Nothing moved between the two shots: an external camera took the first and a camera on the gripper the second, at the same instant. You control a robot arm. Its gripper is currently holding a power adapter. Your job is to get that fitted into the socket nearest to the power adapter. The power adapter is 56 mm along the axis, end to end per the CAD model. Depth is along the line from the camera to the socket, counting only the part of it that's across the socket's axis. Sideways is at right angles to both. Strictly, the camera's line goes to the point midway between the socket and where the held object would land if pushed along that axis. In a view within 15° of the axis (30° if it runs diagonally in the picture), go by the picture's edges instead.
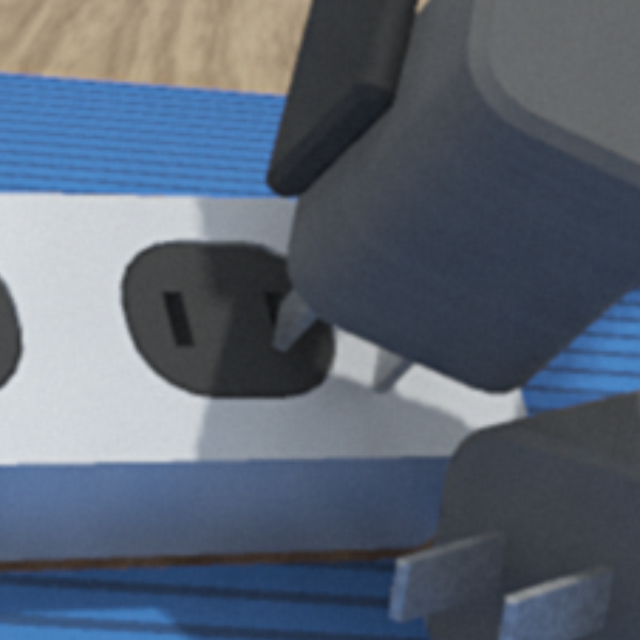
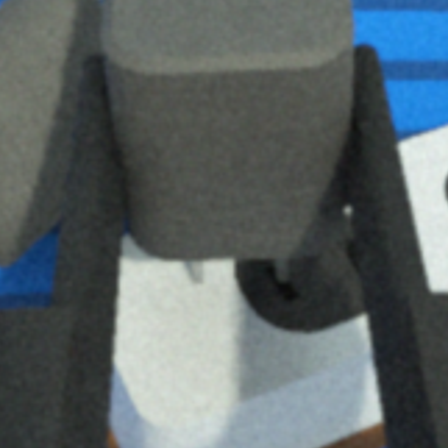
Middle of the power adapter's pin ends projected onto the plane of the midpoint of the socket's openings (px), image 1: (328, 354)
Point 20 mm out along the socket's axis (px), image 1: (304, 214)
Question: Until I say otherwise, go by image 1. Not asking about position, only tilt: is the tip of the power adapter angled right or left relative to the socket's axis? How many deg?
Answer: Left, 4°
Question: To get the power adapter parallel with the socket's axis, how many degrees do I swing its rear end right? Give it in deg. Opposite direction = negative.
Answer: -4
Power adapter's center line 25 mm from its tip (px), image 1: (448, 228)
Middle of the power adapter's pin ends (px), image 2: (240, 267)
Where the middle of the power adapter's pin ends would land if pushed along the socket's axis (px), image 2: (240, 270)
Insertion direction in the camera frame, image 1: [-0.29, 0.40, 0.87]
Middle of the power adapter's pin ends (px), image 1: (330, 350)
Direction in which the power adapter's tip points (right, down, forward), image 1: [-0.36, 0.37, 0.86]
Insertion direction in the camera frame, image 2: [-0.03, 0.74, 0.68]
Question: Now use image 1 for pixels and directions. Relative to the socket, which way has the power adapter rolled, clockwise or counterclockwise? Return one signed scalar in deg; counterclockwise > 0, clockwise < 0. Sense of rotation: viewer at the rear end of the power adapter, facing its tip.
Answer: -24
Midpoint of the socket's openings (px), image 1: (229, 318)
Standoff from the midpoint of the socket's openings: 0.6 mm
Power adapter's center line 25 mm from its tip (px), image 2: (234, 156)
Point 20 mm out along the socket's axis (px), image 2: (330, 181)
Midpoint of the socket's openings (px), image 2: (318, 268)
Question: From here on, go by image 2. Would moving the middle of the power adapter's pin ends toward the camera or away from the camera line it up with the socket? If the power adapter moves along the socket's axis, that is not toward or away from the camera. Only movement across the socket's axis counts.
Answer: Away
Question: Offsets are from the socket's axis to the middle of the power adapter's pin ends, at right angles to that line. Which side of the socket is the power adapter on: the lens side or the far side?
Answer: the lens side
